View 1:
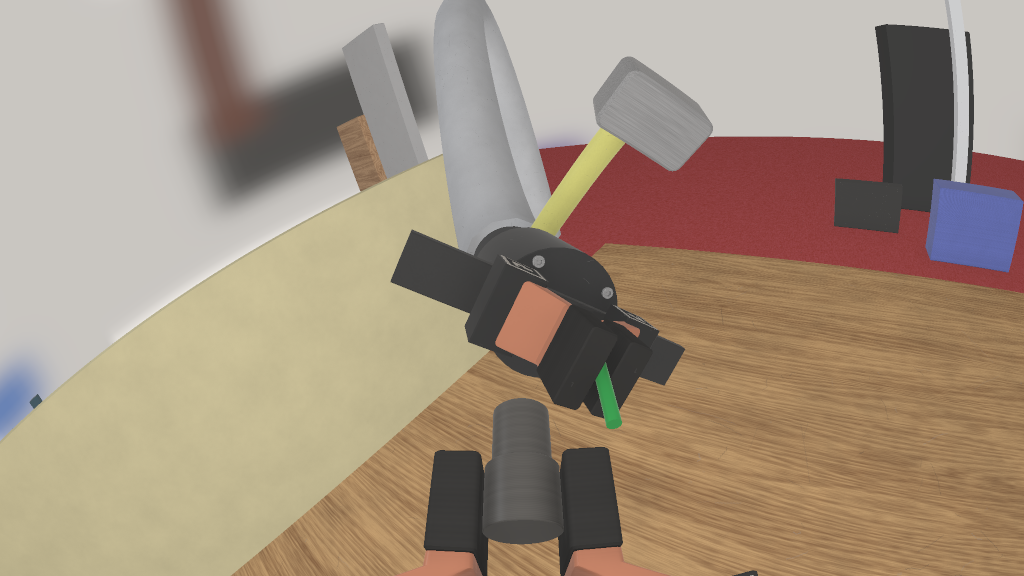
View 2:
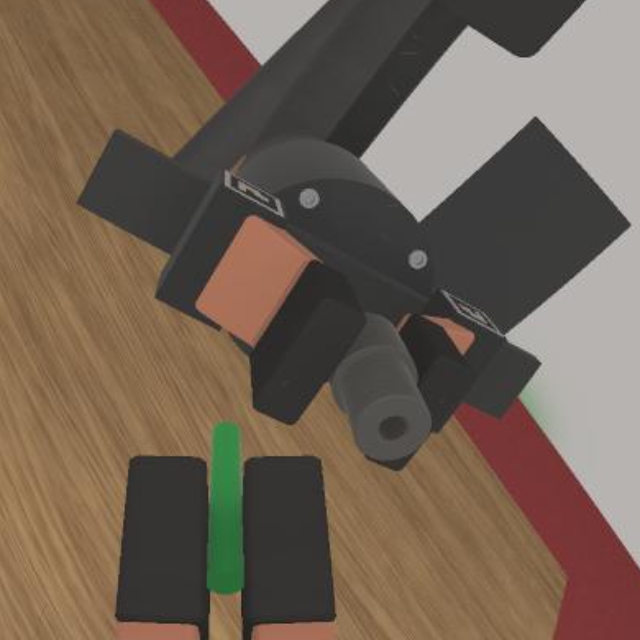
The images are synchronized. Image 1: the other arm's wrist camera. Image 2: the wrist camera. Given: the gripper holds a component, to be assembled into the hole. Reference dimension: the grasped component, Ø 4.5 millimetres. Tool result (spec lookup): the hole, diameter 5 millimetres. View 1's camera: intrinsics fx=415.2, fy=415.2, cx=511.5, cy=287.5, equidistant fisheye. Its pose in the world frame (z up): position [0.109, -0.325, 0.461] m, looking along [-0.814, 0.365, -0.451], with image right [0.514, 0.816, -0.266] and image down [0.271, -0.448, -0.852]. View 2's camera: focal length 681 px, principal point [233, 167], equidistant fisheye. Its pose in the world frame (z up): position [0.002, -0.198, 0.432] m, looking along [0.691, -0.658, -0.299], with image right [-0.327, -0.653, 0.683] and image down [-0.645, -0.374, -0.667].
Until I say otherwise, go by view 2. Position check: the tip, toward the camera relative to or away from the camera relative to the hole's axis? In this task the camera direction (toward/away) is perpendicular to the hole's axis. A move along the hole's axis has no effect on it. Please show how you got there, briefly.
View 2: tip at [226, 432], hole at [393, 429]
View 1: tip at [614, 424], hole at [520, 413]
Let g be the gap along the axis, d the offset away from view 2's camera, and s the offset to the right in view 2
s ≈ -26.7 mm
In view 2 it looks -8.8 mm out along the axis: 0.6 g + 0.79 d + 0.15 s = -8.8
In view 1 it looks -4.1 mm out along the axis: 0.82 g - 0.43 d + 0.38 s = -4.1
Solving: g = 3.0 mm, d = -8.3 mm
=> toward

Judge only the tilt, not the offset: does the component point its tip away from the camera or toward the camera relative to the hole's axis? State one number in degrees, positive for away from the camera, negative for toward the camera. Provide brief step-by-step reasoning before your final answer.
Tip at [226, 432]
30 mm back along its center line: [225, 576]
If it were straight, that would be at [226, 565]
The difference has a component of 10.6 px away from the camera
At about 5.56 px/mm, that's 10.6 / 5.56 = 1.9 mm
Its back end leans asin(1.9 / 30) = 4° that way, so its tip points toward the camera
=> -4

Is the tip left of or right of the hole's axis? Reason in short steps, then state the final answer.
Tip at [226, 432], hole at [393, 429]
Gap along the axis ≈ 3.1 mm
Pushed straight in, it lands at [226, 422]
Its miss has a component of 163.1 px left
Scale that way ≈ 6.11 px/mm
Offset = 163.1 / 6.11 = 26.7 mm
=> left

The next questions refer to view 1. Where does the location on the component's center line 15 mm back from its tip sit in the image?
[604, 384]

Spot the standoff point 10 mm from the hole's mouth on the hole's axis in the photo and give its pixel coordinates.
[520, 382]

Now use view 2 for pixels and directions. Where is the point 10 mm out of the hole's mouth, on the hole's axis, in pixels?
[406, 464]

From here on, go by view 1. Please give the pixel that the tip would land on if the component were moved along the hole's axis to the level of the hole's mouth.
[616, 433]
